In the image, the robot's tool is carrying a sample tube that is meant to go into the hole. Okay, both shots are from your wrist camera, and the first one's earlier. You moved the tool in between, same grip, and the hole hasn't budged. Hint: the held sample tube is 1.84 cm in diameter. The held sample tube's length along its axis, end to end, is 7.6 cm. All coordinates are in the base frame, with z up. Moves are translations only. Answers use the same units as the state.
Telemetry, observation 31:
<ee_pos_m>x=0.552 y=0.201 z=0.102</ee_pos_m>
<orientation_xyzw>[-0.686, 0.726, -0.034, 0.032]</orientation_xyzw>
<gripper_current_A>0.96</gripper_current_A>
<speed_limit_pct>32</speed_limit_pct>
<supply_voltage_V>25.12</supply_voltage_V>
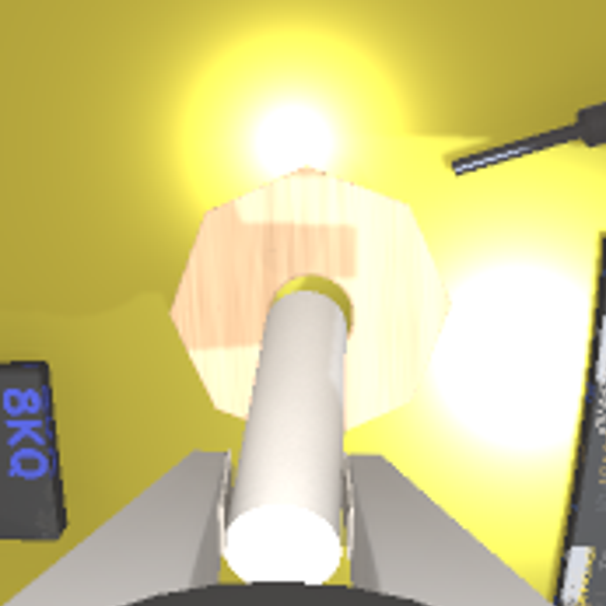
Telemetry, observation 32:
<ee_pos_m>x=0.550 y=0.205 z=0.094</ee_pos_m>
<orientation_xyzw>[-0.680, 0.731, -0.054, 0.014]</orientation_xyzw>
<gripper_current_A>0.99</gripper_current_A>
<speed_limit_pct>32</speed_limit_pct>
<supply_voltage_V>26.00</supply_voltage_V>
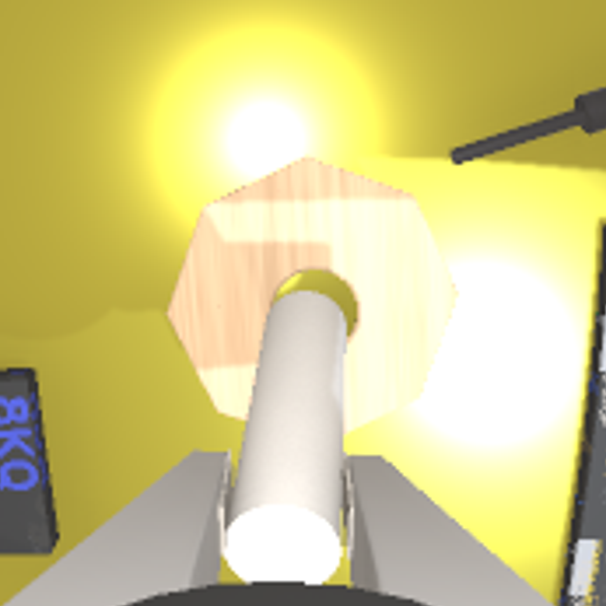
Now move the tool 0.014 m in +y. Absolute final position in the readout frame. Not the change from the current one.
x=0.550 y=0.219 z=0.094
